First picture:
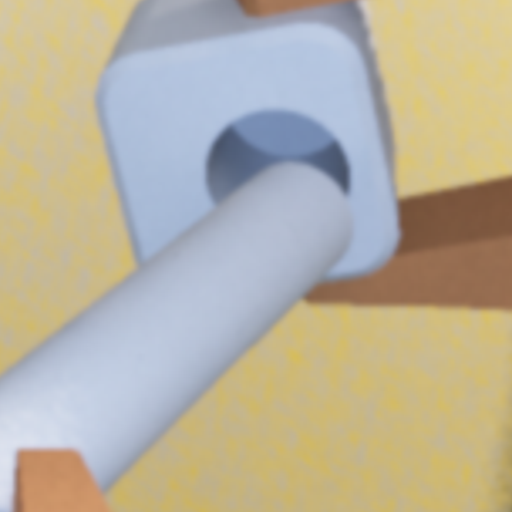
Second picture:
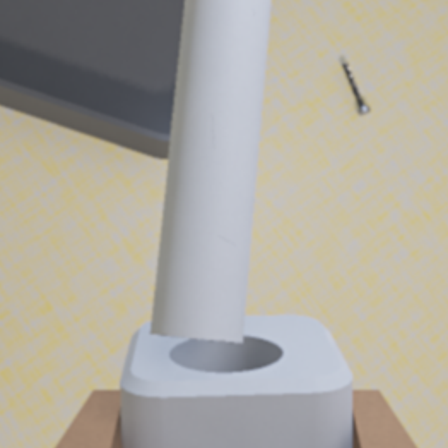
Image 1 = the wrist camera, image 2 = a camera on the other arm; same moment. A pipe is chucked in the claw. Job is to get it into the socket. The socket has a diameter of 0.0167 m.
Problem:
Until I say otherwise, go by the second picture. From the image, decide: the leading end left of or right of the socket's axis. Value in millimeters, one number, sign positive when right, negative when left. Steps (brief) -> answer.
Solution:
Leading end at (196, 338), socket at (226, 352)
Gap along the axis ≈ 2.7 mm
Pushed straight in, it lands at (196, 357)
Its miss has a component of 29.9 px left
Scale that way ≈ 6.92 px/mm
Offset = 29.9 / 6.92 = 4.3 mm
Answer: -4.3
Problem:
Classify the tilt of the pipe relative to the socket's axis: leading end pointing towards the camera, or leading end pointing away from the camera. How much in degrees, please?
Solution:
Towards, 19°
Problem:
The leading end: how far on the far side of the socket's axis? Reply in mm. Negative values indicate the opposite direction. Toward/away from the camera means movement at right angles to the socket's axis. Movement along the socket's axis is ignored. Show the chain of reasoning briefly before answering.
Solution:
The second picture: leading end at (196, 338), socket at (226, 352)
The first picture: leading end at (297, 217), socket at (276, 176)
Let g be the gap along the axis, d the offset away from the second picture's camera, and s the offset to the right in the second picture
s ≈ -4.3 mm
In the second picture it looks 2.0 mm out along the axis: 0.95 g + 0.33 d + 0.01 s = 2.0
In the first picture it looks 3.0 mm across the axis (right is positive): -0.95 d - 0.32 s = 3.0
Solving: g = 2.7 mm, d = -1.7 mm
Answer: -1.7
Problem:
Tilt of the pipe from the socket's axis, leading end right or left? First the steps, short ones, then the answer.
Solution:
Leading end at (196, 338)
30 mm back along its center line: (215, 135)
If it were straight, that would be at (192, 128)
The difference has a component of 22.6 px right
At about 6.93 px/mm, that's 22.6 / 6.93 = 3.3 mm
Its back end leans asin(3.3 / 30) = 6° that way, so its leading end points left
Answer: Left
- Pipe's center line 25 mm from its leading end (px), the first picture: (204, 299)
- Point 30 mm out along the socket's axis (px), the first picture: (260, 295)
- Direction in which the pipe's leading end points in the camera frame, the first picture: [0.56, -0.24, 0.79]
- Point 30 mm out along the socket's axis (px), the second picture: (223, 146)
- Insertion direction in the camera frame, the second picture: [0.01, 0.99, 0.13]
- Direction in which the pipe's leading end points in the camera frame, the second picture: [-0.09, 0.98, -0.20]
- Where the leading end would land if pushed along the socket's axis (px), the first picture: (298, 207)
